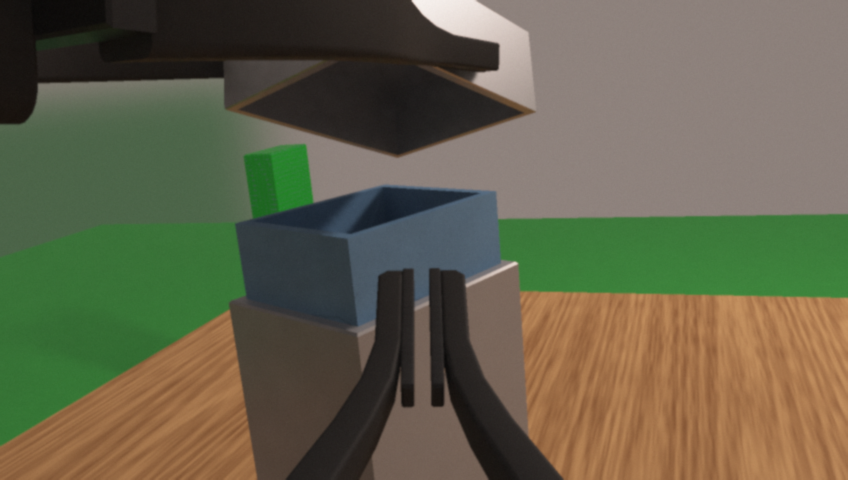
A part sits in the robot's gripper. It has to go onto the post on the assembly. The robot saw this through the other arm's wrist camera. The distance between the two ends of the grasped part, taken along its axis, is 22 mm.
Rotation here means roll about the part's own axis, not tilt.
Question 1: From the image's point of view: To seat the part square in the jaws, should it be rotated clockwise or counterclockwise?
Clockwise
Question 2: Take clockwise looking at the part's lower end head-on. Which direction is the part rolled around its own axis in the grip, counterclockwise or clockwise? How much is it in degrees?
Counterclockwise, 2 degrees
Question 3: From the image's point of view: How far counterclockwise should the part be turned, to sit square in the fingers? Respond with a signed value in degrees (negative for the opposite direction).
-2
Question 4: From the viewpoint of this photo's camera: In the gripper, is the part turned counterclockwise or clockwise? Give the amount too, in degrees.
Counterclockwise, 2 degrees
